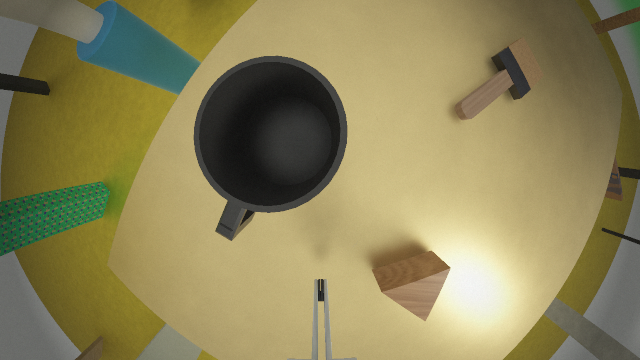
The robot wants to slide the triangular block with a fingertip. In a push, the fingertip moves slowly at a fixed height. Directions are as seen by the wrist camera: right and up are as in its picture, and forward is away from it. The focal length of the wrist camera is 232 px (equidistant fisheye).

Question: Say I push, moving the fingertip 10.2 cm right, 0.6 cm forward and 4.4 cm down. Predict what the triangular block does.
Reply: It slides, and turns counterclockwise by about 15° (seen from above).

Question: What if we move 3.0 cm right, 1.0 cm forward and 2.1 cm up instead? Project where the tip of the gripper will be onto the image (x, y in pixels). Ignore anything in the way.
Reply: [357, 256]

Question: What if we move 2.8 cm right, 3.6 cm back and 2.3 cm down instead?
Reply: [361, 333]
